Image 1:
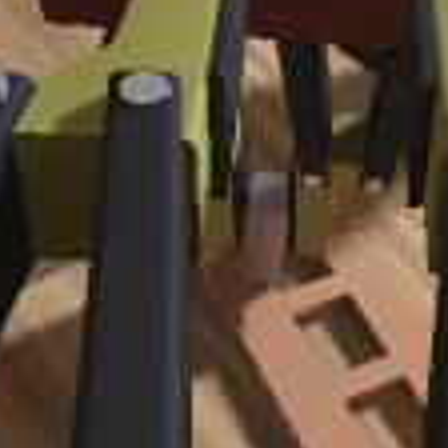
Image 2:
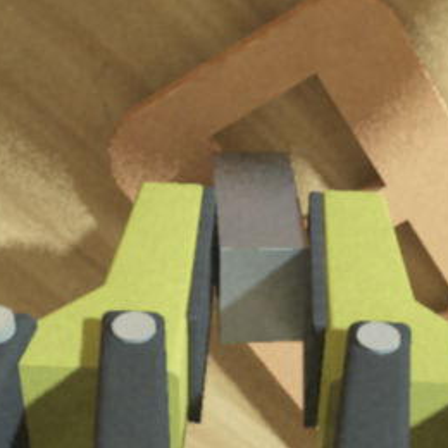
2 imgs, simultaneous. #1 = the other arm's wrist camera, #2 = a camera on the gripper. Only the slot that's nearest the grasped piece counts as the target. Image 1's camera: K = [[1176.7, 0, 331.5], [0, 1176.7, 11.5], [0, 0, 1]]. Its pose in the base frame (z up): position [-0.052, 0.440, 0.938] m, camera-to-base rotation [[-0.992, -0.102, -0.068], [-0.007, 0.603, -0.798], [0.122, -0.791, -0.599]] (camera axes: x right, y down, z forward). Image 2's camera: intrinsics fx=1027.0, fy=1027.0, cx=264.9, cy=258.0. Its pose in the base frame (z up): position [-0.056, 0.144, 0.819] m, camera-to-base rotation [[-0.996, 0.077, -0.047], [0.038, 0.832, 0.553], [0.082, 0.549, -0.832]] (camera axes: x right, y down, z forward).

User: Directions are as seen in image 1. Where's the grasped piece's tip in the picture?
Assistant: (262, 258)
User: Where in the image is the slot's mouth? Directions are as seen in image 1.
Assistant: (290, 255)
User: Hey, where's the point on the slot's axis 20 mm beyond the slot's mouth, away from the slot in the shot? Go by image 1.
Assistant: (297, 206)
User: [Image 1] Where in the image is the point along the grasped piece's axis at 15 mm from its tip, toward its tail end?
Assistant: (267, 221)
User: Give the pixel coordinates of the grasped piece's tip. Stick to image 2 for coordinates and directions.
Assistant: (249, 195)
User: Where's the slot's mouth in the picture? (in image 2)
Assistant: (299, 162)
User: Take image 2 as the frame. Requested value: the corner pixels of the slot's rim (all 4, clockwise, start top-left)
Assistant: (206, 138), (315, 73), (387, 186), (283, 243)
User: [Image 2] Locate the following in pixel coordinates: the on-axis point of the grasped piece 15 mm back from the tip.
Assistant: (256, 250)
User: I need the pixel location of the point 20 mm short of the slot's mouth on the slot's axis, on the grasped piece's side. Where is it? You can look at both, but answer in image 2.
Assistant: (315, 233)
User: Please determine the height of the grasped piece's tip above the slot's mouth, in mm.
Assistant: 2.0
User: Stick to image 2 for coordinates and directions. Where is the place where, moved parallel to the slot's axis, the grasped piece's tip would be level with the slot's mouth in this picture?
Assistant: (248, 189)
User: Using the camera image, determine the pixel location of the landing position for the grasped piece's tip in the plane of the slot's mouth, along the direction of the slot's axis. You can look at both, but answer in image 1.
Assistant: (261, 263)
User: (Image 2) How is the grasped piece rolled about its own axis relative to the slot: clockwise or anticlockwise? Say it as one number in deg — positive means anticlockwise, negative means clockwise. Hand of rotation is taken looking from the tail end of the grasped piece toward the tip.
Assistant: -33.4
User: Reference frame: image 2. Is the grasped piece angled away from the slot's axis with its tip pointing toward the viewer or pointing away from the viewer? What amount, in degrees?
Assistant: 0.0°
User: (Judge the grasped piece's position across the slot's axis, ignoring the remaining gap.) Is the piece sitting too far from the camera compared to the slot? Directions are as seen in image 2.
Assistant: Yes
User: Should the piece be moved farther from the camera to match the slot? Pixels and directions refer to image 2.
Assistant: No
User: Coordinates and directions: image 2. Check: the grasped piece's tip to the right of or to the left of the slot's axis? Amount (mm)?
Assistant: 8.2 mm left
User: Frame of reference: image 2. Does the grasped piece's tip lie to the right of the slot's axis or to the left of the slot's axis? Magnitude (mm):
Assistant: 8.2 mm left
